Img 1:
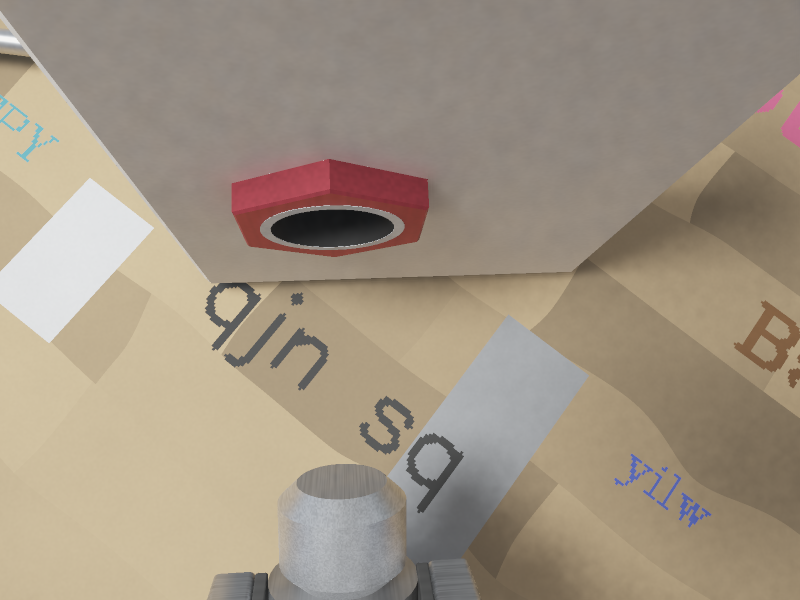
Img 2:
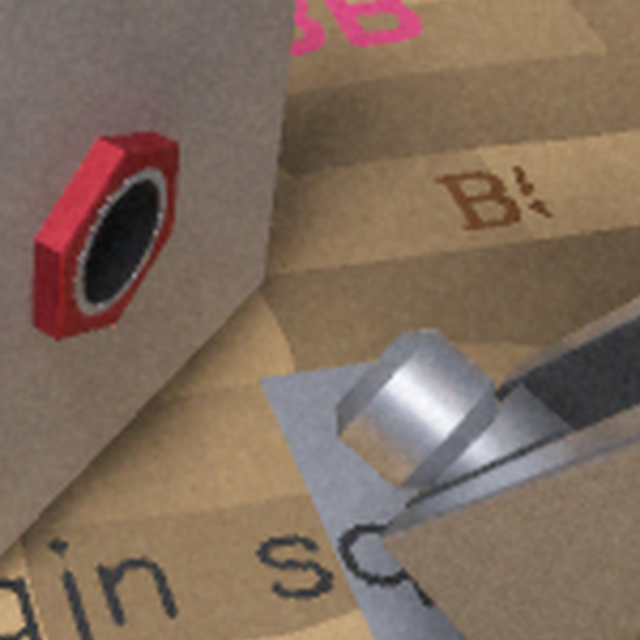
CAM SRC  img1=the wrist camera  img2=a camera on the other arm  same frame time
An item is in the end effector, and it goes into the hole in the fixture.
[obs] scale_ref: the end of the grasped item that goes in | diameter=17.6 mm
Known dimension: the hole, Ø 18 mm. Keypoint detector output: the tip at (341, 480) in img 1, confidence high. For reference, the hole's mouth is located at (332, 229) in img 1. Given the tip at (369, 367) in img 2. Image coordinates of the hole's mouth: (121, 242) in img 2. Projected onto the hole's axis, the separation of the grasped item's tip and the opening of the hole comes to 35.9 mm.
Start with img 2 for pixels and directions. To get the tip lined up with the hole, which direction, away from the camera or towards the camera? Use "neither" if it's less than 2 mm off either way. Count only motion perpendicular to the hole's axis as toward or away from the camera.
neither

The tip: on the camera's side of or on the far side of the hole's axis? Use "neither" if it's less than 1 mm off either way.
neither

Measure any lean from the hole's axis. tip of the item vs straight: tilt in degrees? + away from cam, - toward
-15°

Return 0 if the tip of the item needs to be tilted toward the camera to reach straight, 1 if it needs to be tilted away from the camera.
1

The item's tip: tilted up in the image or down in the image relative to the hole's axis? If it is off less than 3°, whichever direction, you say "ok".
up

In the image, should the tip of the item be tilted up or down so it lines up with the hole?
down
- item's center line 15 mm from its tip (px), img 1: (343, 582)
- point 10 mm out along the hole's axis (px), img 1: (335, 295)
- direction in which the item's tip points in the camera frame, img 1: [0.00, -0.99, -0.15]
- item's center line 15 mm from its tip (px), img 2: (469, 455)
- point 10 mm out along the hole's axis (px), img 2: (186, 275)
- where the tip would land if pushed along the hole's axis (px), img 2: (122, 241)
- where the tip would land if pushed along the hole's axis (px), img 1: (333, 229)

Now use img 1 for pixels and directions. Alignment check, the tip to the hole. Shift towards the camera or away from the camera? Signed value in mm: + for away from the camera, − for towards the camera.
0.1

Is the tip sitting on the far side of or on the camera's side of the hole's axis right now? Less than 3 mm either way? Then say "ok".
ok
